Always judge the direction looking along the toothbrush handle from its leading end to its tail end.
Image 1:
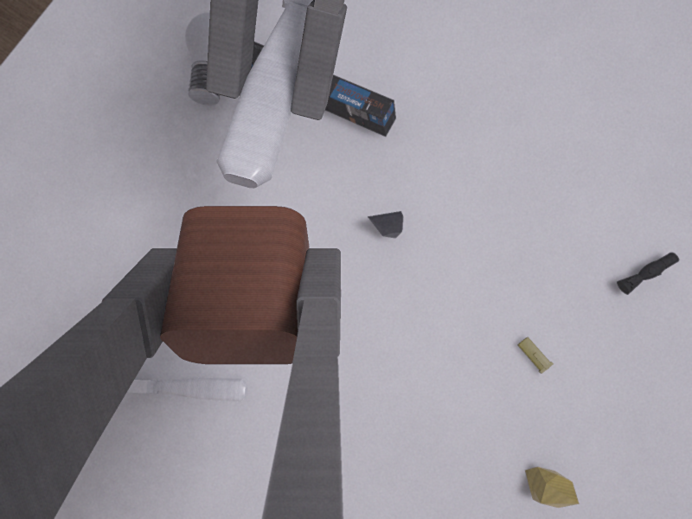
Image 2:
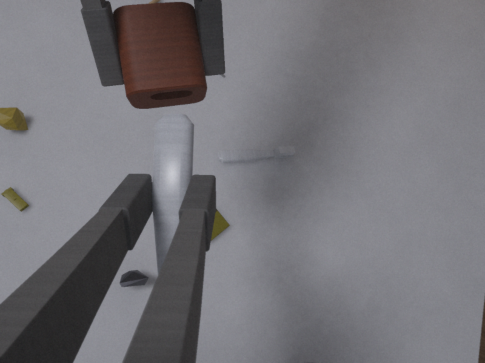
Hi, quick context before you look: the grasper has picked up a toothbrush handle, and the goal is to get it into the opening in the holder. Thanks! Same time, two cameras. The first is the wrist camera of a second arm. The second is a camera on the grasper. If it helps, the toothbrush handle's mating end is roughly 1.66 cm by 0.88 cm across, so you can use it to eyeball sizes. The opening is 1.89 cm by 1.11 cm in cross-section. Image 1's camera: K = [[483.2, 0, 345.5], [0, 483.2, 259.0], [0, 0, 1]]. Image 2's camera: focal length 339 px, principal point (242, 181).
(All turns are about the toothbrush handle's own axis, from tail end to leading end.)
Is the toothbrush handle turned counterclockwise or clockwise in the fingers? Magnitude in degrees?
3 degrees clockwise
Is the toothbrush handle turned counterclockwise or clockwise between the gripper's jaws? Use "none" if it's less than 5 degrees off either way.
none
